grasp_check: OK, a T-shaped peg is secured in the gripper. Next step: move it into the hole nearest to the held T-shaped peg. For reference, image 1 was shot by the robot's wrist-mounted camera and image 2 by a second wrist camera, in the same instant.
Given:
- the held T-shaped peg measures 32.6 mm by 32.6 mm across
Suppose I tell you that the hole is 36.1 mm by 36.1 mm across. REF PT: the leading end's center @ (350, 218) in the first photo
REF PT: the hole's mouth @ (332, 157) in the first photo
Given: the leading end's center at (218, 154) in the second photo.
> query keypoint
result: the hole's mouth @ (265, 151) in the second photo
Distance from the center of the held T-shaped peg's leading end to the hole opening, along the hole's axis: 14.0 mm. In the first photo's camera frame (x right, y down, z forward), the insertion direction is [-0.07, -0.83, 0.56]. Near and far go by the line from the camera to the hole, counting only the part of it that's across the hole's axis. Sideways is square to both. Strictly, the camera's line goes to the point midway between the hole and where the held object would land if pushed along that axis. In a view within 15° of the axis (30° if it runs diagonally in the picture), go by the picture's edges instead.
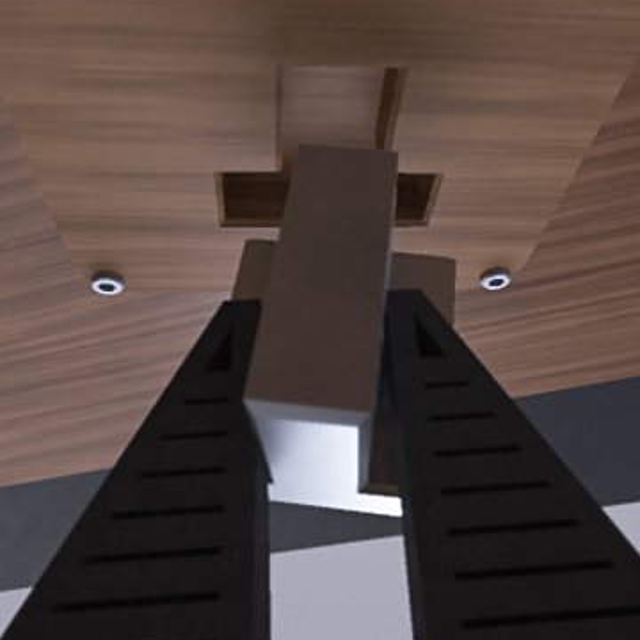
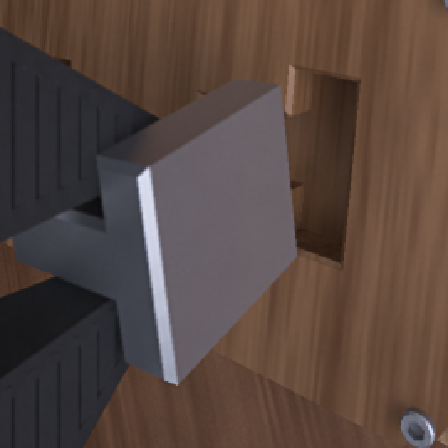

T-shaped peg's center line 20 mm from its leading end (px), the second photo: (150, 201)

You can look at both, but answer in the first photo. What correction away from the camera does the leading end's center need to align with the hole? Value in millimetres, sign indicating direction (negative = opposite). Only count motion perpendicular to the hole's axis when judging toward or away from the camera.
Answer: 2.4

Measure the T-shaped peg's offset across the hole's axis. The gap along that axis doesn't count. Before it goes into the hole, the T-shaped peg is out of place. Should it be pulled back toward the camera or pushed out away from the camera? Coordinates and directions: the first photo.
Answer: Pushed out
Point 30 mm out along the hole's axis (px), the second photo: (176, 188)

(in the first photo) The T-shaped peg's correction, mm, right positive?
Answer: -2.0 mm

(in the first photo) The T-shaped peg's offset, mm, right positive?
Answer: 2.0 mm
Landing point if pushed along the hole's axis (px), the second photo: (255, 140)

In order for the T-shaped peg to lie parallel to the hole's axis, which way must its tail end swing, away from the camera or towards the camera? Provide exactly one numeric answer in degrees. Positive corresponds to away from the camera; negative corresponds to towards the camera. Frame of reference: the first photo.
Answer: 1

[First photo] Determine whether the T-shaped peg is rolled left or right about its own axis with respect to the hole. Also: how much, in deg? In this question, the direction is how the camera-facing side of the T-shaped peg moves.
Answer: Left, 6 deg

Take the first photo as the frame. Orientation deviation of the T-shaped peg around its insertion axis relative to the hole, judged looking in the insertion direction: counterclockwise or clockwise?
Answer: counterclockwise
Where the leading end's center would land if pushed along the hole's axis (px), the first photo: (344, 146)

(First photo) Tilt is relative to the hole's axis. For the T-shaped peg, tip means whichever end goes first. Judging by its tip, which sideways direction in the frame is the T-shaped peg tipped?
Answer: Right

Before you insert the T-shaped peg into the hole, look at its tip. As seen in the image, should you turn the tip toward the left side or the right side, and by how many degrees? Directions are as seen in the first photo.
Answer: The left side, 11 degrees
